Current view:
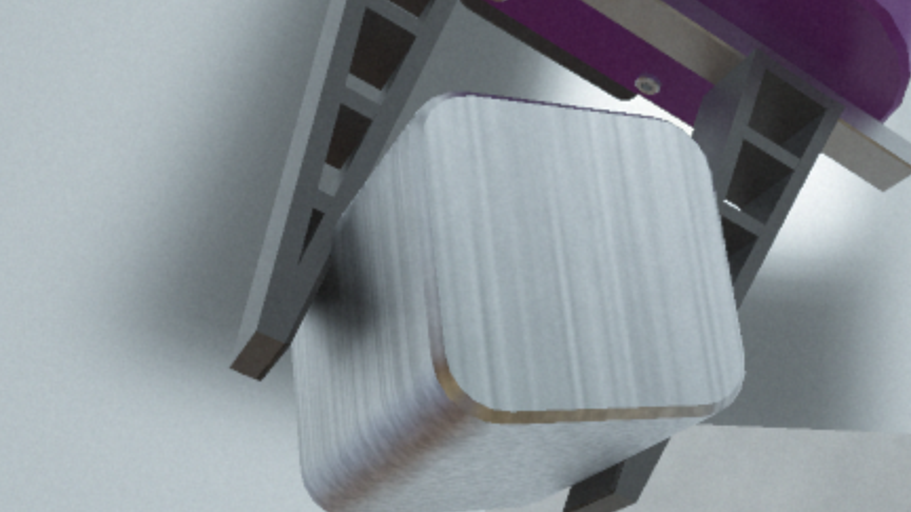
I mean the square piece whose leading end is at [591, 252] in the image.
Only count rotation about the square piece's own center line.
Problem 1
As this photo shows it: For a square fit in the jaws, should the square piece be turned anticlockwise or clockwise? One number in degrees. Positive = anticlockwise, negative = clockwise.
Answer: -27
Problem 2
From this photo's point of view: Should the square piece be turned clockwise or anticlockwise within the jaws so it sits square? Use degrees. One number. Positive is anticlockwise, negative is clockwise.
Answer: -27
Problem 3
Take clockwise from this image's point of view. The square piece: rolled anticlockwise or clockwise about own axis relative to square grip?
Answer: Anticlockwise
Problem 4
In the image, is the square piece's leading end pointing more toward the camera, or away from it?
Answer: Toward
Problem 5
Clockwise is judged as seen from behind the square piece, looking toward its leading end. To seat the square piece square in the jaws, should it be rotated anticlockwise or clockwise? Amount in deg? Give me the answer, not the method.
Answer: Anticlockwise, 27°
